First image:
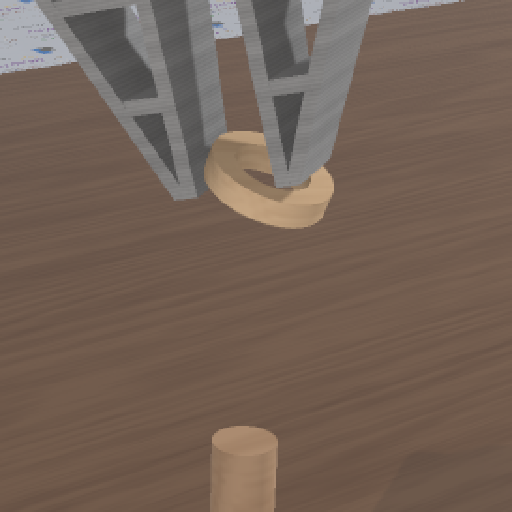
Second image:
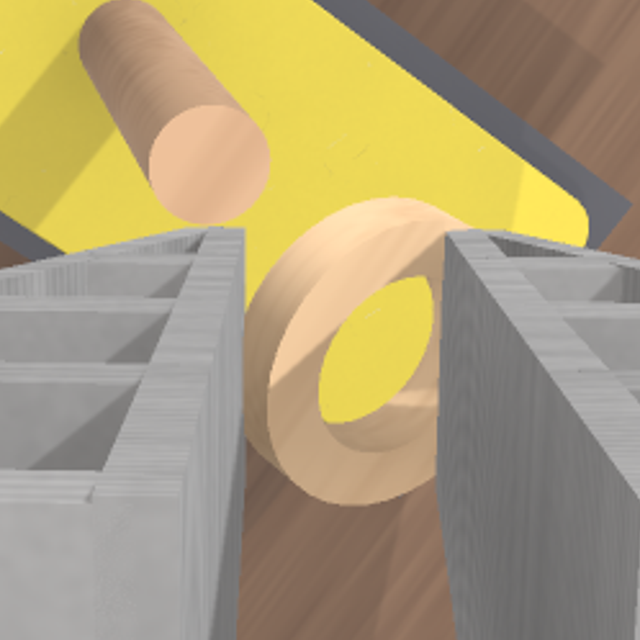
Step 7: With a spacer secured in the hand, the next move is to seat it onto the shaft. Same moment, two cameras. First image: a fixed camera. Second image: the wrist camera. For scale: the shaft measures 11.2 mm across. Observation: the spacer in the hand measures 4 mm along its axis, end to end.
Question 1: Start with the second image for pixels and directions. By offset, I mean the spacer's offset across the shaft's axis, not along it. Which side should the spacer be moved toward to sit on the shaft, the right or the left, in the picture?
left
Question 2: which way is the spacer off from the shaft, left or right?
right
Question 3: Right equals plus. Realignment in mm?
-1.7 mm
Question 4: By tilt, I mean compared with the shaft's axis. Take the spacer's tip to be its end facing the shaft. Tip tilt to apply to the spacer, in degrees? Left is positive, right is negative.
-20°
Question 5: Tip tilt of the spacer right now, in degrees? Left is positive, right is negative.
+20°
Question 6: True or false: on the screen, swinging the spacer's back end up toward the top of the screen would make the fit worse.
False
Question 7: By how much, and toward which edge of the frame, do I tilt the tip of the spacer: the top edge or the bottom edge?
5° toward the bottom edge
